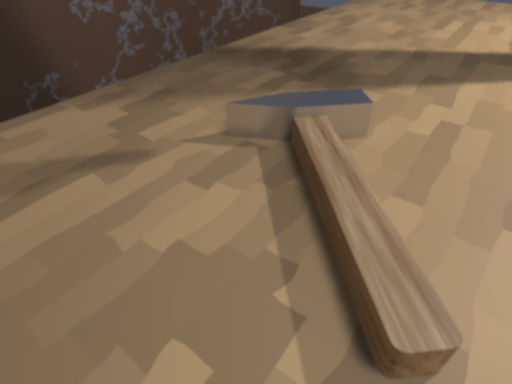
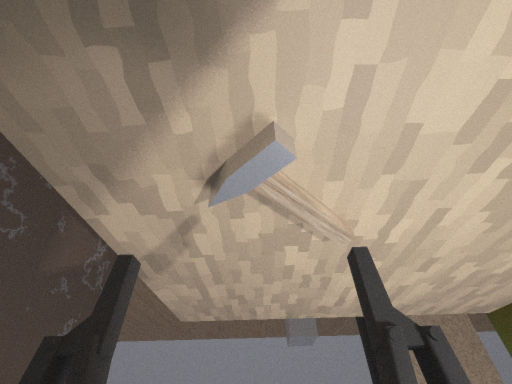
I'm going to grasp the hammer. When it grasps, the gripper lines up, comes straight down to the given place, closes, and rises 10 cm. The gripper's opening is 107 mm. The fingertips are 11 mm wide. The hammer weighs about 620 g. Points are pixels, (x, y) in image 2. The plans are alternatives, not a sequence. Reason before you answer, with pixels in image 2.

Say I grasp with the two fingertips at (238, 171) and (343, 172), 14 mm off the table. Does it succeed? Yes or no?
Way in: a finger hits the hammer at (230, 184).
Answer: No

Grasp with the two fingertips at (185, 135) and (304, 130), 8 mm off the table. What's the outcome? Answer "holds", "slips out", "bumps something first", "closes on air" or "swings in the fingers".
Way in: clear.
The fingers overlap it by 21 mm from their tips.
They meet a corner or a slope.
That's too steep for friction to hold.
Answer: slips out
